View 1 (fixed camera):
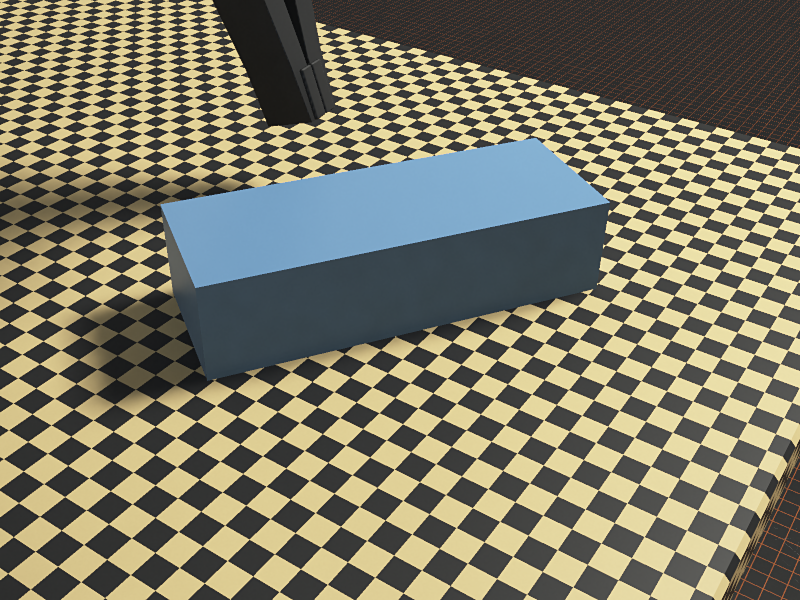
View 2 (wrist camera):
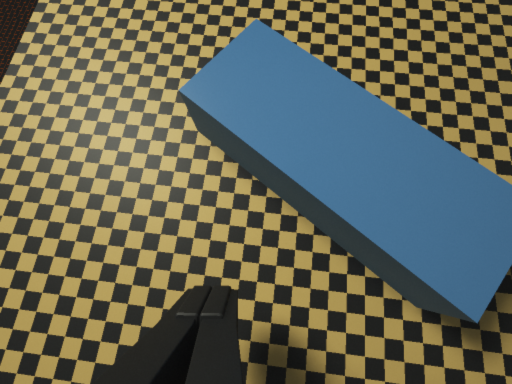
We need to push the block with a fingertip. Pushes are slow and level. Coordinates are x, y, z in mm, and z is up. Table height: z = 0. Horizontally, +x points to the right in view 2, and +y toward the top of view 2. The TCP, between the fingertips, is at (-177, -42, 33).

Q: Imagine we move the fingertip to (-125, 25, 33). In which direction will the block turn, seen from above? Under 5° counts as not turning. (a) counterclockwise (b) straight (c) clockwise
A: b

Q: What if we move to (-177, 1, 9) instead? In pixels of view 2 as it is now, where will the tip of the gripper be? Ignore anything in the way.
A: (225, 218)

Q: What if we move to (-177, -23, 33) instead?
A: (214, 267)

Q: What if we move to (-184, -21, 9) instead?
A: (209, 264)

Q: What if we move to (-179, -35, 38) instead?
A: (207, 300)

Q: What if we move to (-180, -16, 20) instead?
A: (215, 251)
